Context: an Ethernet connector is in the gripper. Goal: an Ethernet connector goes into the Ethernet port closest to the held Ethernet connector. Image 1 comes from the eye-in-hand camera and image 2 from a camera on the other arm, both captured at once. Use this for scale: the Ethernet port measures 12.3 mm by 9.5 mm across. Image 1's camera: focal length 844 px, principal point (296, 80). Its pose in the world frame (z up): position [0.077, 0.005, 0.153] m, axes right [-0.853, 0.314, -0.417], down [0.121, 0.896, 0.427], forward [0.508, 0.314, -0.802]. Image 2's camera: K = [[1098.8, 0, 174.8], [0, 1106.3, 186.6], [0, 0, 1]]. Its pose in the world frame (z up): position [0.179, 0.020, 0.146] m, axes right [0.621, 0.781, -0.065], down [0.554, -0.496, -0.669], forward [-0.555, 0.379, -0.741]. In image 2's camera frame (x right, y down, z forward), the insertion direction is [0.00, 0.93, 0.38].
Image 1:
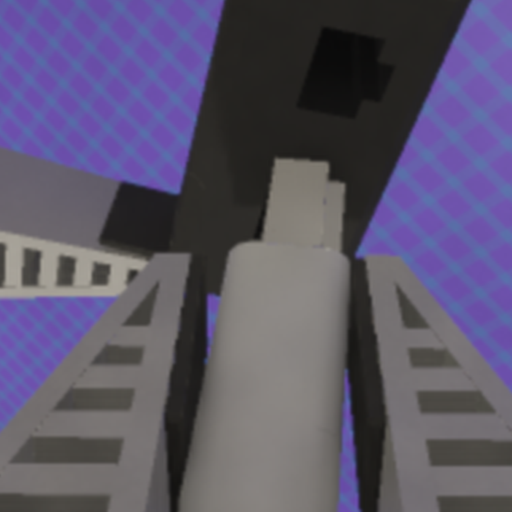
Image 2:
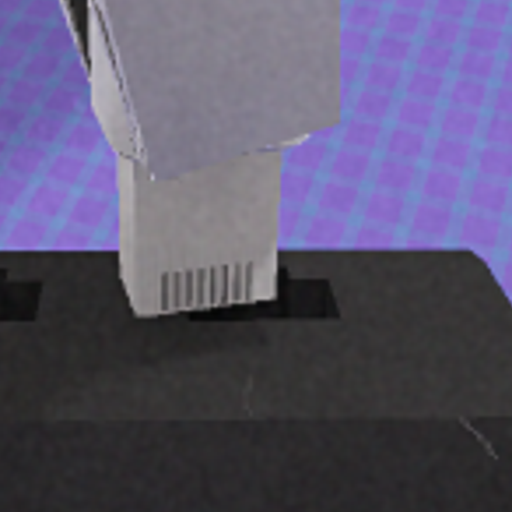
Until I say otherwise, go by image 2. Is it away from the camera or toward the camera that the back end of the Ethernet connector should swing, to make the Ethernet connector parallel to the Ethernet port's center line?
Away

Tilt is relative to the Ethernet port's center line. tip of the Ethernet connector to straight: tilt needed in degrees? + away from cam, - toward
-5°

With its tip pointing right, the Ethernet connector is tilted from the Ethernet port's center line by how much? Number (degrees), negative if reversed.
0

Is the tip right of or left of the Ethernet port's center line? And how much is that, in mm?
5 mm left

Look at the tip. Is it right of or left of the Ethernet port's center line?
Left

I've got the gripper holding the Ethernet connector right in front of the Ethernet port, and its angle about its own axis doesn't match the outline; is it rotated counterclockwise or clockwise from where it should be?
It's rotated 13° counterclockwise from where it should be.

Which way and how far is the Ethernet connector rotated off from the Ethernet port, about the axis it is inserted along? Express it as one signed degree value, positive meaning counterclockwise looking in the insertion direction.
+13°
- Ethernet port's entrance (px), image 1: (289, 214)
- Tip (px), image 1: (301, 191)
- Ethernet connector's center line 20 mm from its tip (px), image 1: (284, 322)
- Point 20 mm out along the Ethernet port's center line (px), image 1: (285, 345)
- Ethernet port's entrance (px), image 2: (261, 298)
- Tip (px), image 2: (196, 289)
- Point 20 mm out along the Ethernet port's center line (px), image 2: (269, 65)
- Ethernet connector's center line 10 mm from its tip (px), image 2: (197, 181)
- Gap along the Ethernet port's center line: 1 mm
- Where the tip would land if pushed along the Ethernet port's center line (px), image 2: (196, 297)
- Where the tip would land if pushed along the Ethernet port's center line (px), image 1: (301, 187)

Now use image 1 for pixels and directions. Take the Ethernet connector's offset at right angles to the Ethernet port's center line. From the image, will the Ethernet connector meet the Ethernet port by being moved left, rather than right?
Yes

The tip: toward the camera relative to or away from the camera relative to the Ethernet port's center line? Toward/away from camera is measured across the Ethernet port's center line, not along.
Toward

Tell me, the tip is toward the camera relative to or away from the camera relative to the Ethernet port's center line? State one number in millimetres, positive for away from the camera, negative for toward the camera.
-5
